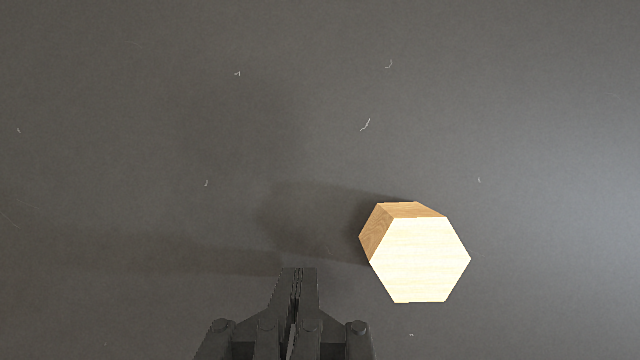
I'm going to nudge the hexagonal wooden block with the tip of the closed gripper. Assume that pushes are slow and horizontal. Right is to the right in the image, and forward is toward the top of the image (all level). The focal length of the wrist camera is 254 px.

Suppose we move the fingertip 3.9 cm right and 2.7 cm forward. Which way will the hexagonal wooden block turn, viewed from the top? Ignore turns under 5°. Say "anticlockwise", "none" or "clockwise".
clockwise
